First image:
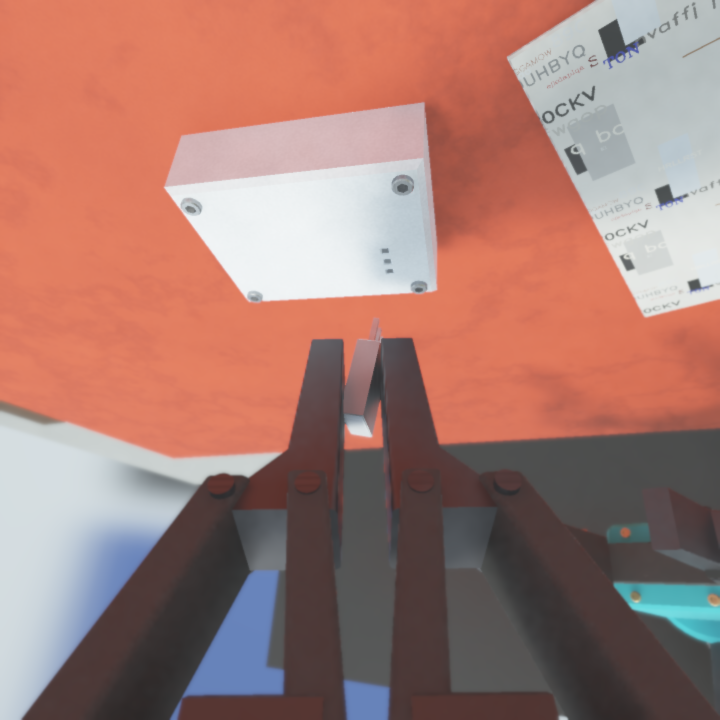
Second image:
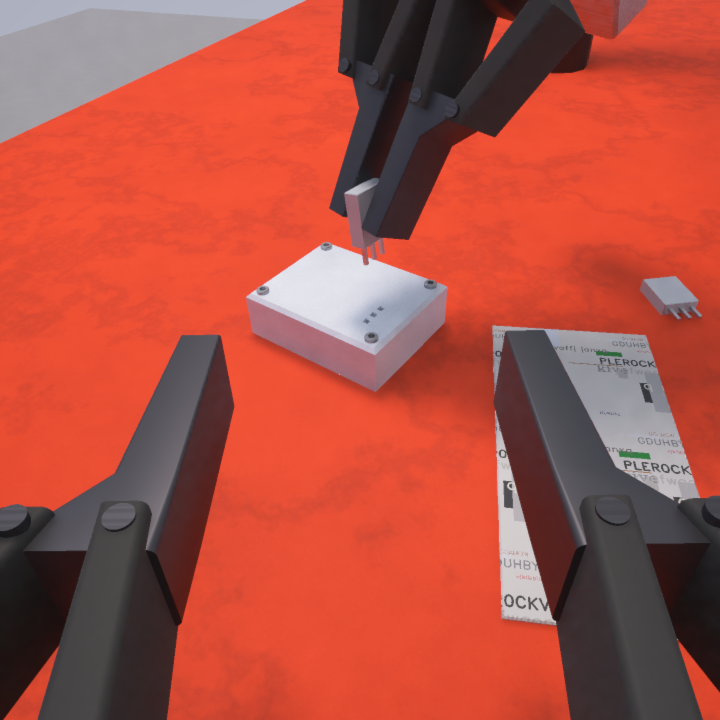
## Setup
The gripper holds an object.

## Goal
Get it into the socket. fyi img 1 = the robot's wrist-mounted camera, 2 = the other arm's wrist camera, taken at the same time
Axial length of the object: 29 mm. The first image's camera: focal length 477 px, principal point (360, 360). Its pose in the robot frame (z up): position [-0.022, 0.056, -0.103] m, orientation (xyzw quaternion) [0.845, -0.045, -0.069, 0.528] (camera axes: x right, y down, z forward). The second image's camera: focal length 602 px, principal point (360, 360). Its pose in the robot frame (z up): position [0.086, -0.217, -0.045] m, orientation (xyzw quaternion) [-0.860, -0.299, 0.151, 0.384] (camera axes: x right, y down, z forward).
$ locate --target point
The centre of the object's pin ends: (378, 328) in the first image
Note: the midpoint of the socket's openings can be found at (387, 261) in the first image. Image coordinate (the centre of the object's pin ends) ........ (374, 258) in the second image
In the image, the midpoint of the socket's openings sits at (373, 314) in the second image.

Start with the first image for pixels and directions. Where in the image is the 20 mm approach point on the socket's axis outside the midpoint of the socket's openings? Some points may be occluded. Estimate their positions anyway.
(384, 317)
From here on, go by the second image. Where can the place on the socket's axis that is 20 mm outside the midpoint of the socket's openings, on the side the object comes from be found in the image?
(372, 273)
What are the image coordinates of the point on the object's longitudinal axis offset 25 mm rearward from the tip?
(366, 196)
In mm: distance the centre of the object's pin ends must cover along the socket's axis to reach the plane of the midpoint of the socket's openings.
25 mm
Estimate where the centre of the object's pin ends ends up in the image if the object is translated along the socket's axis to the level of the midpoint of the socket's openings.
(375, 310)
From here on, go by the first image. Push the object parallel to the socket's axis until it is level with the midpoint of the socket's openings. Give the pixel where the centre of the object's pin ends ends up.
(383, 257)
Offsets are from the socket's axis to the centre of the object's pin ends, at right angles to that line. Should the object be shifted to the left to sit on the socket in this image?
No
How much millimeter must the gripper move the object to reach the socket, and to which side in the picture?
1 mm to the right
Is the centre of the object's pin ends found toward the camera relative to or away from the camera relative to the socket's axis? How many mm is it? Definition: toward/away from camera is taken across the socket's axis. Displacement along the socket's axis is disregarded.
toward, 2 mm
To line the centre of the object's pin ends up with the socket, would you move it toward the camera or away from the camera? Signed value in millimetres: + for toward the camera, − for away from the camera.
-2
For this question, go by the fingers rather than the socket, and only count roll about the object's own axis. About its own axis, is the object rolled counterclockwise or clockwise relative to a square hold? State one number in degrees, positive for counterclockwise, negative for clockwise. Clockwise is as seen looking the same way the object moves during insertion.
9
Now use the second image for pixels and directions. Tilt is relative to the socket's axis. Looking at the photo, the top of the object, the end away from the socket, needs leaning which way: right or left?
right
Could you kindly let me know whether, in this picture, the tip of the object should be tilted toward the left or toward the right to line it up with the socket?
The tip should be tilted toward the left.
